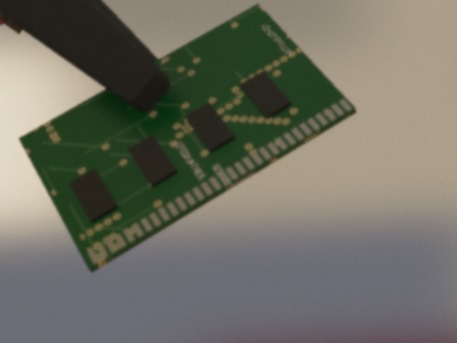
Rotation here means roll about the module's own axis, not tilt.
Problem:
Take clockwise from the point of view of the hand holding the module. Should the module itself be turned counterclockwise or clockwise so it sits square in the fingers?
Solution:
Clockwise
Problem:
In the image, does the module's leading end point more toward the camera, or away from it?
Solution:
Toward
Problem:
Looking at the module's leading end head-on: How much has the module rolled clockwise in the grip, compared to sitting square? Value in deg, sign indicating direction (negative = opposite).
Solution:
19
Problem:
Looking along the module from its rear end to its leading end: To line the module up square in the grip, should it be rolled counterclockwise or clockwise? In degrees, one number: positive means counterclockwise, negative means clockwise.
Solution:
-19
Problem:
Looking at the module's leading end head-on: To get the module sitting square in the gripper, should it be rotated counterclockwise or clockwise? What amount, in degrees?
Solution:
19 degrees counterclockwise
